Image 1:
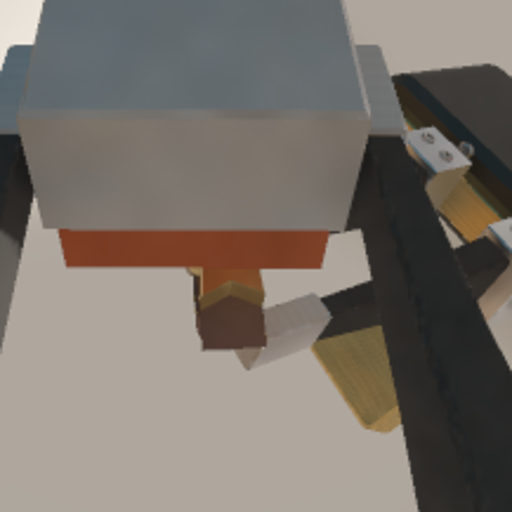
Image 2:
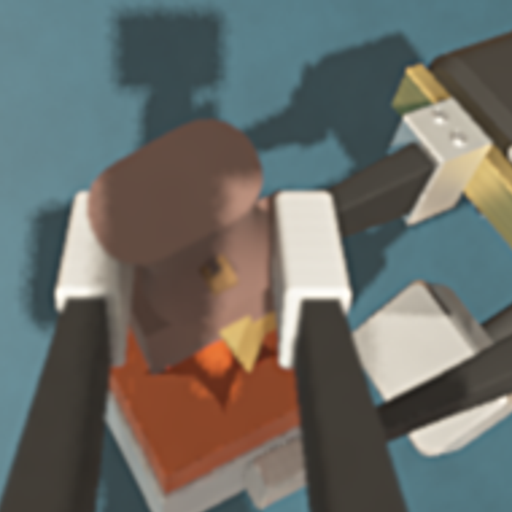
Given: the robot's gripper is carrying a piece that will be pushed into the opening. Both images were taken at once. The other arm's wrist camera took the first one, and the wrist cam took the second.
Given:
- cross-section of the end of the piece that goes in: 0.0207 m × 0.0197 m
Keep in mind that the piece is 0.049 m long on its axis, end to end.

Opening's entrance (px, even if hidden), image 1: (193,166)
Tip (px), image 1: (228,251)
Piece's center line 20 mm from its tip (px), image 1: (226,277)
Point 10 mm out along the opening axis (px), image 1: (193,201)
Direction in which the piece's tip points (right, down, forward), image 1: [-0.03, -0.47, -0.88]
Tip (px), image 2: (240,312)
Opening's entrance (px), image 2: (211,343)
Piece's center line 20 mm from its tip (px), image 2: (218,272)
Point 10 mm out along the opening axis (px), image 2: (213,321)
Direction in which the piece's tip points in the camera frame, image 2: [0.22, 0.38, 0.90]
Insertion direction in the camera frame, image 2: [-0.02, 0.52, 0.85]
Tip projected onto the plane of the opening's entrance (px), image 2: (230,371)
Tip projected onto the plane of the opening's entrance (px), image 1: (234,168)
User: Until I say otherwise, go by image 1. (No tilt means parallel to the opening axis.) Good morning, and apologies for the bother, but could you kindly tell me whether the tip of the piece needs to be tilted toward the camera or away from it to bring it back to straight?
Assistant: Away
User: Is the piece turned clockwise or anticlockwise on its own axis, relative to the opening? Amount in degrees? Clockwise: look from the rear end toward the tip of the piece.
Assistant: Clockwise, 3.5 degrees
